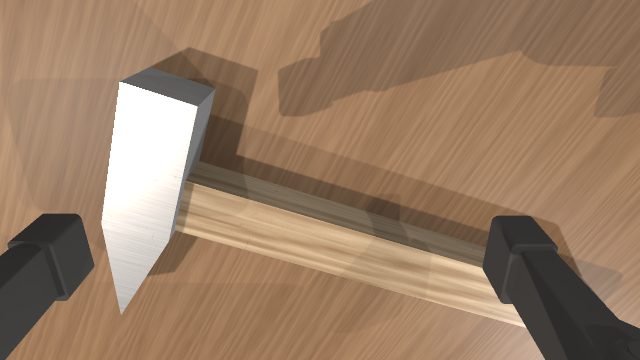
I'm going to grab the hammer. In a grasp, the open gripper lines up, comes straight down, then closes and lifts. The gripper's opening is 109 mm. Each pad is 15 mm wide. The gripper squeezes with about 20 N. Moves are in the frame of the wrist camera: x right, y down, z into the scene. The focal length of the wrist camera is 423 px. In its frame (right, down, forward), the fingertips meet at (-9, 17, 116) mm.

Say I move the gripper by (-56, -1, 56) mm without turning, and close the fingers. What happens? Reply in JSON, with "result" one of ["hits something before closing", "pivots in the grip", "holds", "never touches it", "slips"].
{"result": "never touches it"}
